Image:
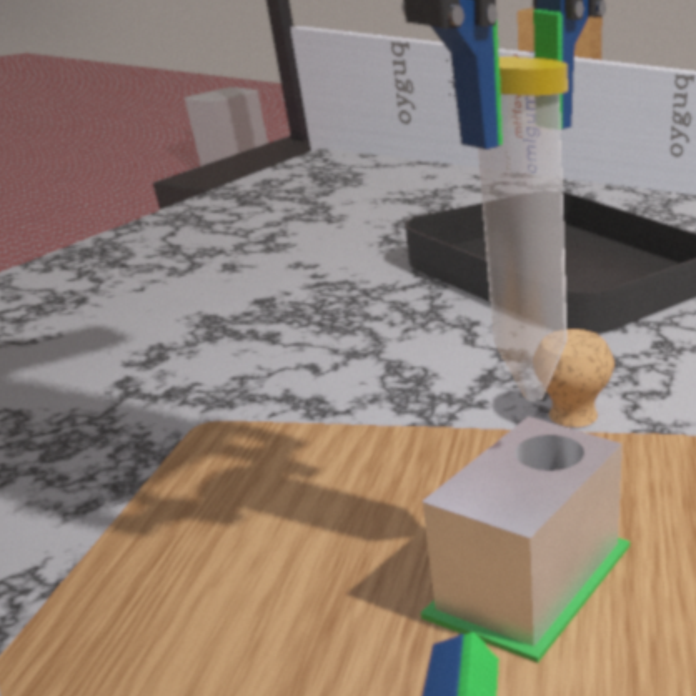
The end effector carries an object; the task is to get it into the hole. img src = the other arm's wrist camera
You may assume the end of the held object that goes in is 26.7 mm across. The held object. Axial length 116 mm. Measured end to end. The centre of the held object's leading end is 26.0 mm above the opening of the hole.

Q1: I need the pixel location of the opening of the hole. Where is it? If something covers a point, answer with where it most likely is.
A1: (550, 452)

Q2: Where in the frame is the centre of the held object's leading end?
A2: (533, 397)

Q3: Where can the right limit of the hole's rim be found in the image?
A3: (584, 451)

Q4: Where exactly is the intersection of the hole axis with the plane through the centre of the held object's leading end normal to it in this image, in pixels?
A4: (549, 395)

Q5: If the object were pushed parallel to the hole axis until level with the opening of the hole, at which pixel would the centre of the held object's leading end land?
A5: (535, 453)

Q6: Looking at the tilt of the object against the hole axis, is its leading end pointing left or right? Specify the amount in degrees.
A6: Right, 1°

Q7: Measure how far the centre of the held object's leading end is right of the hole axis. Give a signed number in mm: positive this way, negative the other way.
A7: -5.9

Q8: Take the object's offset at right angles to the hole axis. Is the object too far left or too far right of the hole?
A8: left

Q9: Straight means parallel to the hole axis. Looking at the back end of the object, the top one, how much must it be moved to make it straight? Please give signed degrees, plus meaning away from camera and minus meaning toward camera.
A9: -2°

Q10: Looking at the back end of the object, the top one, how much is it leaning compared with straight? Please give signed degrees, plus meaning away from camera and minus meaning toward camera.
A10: +2°

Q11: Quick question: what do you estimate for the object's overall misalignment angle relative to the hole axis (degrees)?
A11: 2°
